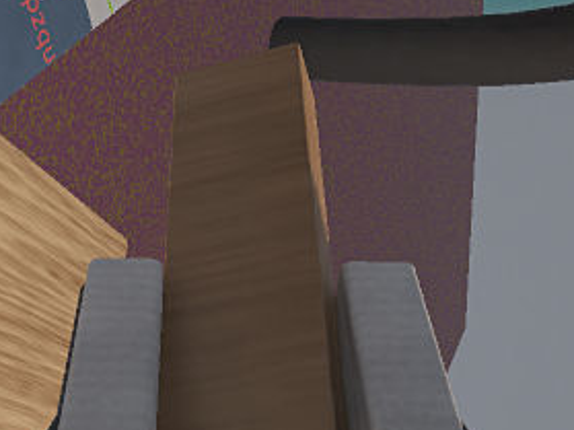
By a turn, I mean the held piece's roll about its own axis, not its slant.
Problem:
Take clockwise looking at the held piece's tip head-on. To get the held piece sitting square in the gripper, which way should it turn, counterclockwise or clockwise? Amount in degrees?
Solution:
Counterclockwise, 19°
